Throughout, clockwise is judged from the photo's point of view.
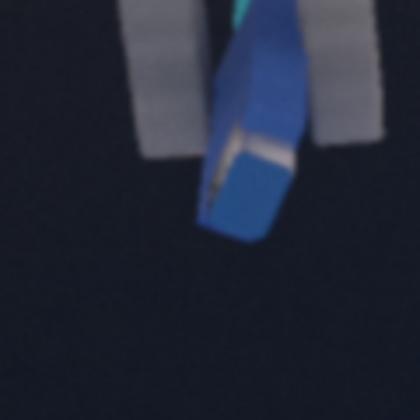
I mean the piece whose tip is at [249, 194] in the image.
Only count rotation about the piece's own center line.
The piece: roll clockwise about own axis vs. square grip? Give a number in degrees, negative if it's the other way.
27

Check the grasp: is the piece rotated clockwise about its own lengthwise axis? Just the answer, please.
yes
